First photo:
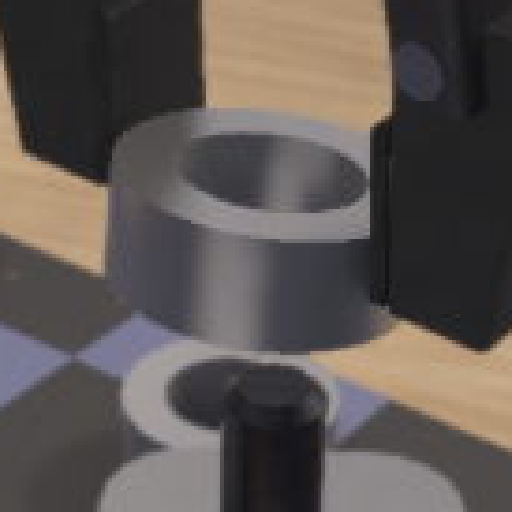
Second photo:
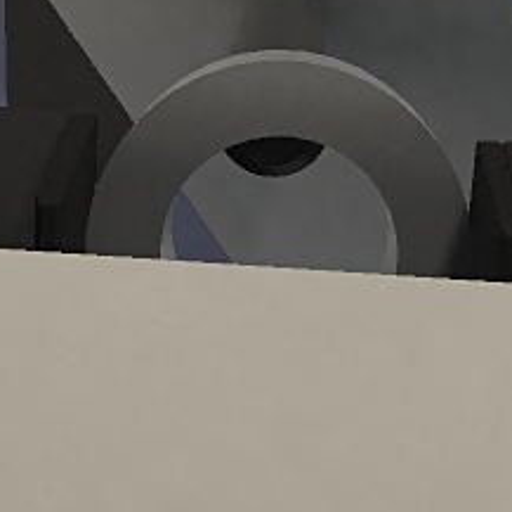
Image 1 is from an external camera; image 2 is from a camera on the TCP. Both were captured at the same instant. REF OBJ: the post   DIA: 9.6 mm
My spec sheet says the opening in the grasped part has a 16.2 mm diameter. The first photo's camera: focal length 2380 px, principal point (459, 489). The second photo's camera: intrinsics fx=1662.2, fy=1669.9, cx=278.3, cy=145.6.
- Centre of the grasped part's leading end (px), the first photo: (259, 281)
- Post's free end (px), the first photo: (275, 384)
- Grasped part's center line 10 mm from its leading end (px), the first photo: (272, 173)
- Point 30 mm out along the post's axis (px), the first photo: (286, 85)
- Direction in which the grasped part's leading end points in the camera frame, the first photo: [-0.15, 0.85, 0.50]
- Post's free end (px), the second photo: (272, 124)
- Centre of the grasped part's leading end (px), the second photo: (280, 227)
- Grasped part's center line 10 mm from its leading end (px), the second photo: (279, 253)
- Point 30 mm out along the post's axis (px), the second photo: (261, 239)
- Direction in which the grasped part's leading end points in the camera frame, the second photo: [0.01, -0.13, 0.99]
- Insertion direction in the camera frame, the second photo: [0.02, -0.26, 0.97]
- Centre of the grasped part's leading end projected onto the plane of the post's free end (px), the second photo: (283, 178)
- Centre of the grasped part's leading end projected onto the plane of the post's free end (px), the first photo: (255, 410)
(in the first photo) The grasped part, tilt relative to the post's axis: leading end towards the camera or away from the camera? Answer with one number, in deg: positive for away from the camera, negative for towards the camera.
-6
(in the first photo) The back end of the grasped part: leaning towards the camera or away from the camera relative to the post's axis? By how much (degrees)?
Away, 6°
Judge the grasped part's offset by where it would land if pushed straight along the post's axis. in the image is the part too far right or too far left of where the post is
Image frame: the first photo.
too far left
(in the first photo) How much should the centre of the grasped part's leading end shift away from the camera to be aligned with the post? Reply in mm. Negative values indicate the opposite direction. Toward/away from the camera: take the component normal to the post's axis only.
4.2
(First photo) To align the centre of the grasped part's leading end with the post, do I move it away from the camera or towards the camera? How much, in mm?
Away, 4.2 mm
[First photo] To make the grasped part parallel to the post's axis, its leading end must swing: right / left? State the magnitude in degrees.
Right, 5°
